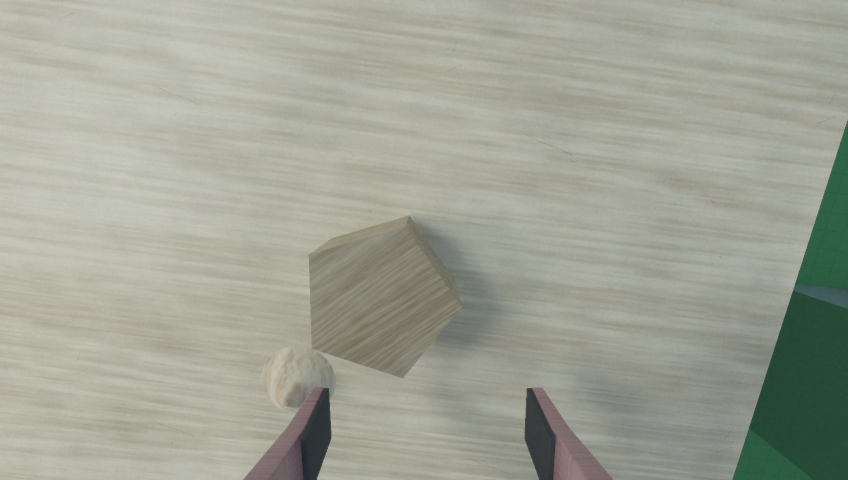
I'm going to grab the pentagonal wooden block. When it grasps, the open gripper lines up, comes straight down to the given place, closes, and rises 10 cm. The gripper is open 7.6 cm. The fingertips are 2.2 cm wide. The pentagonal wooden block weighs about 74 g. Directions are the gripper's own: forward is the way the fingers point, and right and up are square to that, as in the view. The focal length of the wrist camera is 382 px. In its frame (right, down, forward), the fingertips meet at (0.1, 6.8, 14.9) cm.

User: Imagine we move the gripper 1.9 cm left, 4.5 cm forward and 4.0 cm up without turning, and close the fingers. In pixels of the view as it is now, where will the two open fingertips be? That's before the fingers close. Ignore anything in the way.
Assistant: (309, 281) and (465, 281)

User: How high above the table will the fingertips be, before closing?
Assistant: 1.7 cm

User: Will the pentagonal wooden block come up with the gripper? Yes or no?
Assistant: Yes

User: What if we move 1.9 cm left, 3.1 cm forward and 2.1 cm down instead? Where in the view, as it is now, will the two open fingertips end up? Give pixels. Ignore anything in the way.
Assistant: (308, 411) and (466, 412)

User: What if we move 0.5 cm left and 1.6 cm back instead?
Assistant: (304, 441) and (522, 442)

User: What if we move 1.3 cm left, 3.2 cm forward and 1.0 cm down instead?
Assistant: (320, 389) and (479, 389)

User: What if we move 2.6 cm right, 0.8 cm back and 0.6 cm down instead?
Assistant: (395, 442) and (600, 442)

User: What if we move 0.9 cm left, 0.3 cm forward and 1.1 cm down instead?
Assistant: (312, 432) and (500, 433)

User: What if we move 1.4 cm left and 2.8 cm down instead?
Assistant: (300, 475) and (487, 476)

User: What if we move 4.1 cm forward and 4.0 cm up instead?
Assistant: (347, 283) and (507, 283)

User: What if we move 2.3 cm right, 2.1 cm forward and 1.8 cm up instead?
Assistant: (392, 345) and (566, 345)
